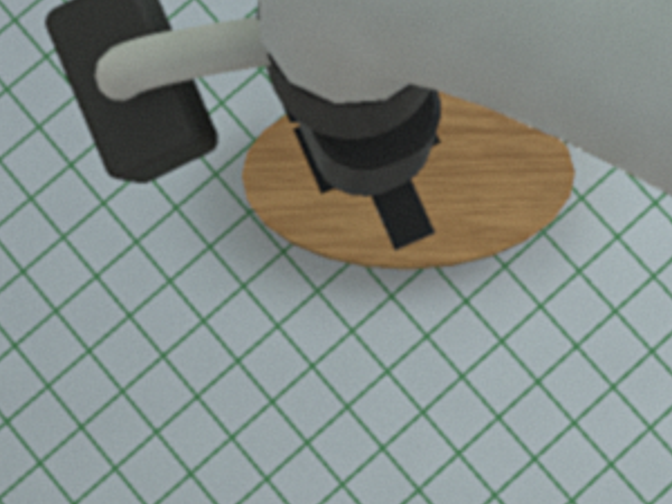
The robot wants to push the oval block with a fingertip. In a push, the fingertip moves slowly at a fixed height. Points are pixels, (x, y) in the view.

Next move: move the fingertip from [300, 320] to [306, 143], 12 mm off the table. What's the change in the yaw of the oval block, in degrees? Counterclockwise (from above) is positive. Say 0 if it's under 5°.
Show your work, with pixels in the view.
In the view, it goes mostly up.
The center of mass is at [407, 177].
The push's line passes left of the center of mass.
Pushing up, left of the center of mass, turns it clockwise.
Answer: -35
